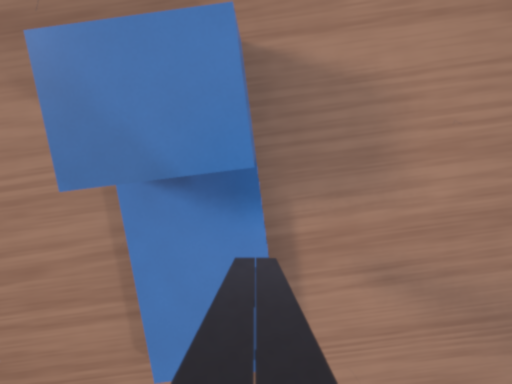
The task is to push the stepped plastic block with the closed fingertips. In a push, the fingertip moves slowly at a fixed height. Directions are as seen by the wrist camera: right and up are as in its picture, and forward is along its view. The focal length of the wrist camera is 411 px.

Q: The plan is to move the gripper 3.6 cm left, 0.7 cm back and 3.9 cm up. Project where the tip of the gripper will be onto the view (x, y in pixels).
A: (133, 139)

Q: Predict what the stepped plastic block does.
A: It slides along with almost no turn.

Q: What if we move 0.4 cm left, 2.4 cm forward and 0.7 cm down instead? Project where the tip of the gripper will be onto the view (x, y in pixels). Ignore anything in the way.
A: (245, 276)
